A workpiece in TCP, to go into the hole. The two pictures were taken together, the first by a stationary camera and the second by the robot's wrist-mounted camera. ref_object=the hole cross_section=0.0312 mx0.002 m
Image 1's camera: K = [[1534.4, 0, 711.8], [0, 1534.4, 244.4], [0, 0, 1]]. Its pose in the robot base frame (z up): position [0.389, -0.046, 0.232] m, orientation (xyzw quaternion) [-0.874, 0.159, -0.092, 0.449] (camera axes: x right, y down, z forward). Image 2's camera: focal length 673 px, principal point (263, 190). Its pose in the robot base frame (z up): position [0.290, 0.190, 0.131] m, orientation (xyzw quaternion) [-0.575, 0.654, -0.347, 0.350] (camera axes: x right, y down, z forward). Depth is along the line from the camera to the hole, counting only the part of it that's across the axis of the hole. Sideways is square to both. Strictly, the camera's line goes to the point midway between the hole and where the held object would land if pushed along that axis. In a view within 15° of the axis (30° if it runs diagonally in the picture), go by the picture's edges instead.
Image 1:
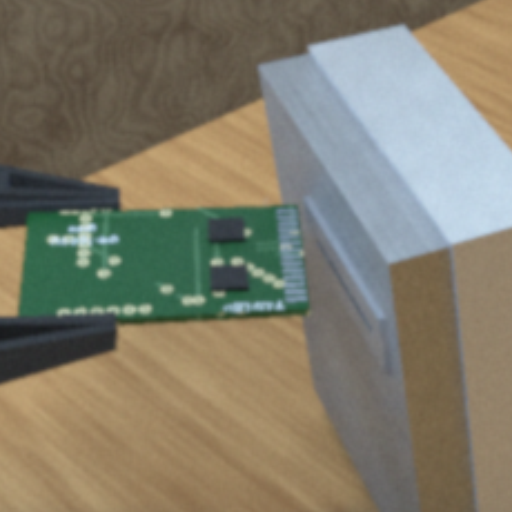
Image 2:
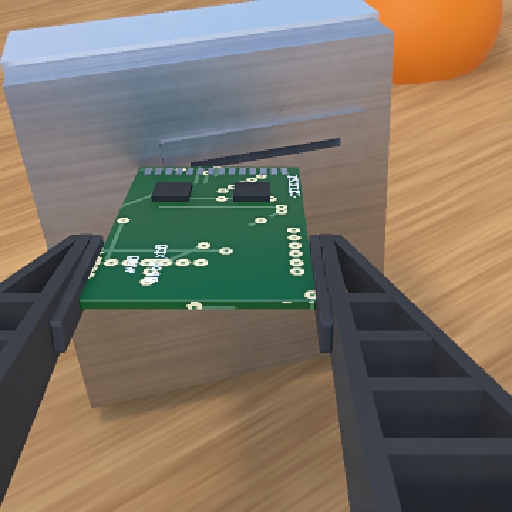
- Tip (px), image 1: (303, 257)
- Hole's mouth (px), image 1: (343, 283)
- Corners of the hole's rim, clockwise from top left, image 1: (315, 234), (371, 327), (372, 336), (316, 243)
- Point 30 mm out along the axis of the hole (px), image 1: (172, 333)
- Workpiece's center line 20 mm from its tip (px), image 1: (188, 262)
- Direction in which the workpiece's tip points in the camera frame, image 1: [0.95, -0.04, 0.31]
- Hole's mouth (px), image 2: (267, 154)
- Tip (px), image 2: (219, 170)
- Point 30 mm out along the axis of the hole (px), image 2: (311, 235)
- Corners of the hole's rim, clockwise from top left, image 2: (190, 162), (340, 137), (340, 146), (191, 171)
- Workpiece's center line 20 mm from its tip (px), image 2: (212, 215)
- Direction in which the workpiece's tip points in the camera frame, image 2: [0.00, -0.40, 0.92]
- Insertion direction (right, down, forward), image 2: [-0.24, -0.49, 0.84]
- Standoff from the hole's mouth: 3.8 mm
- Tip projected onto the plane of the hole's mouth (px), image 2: (215, 161)
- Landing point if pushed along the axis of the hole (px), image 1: (324, 252)

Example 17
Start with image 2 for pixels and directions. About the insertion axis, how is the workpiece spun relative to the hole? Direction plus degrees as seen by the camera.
CW 4°

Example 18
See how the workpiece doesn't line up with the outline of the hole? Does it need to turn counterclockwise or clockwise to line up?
counterclockwise

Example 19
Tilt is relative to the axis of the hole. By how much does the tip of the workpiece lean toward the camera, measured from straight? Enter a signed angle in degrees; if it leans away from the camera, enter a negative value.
-11°

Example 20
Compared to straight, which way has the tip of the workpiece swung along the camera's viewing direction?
Away from the camera

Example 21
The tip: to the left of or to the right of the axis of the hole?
Left

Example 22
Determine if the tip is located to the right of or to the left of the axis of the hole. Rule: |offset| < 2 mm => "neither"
Left

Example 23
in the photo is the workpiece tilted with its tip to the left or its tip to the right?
right
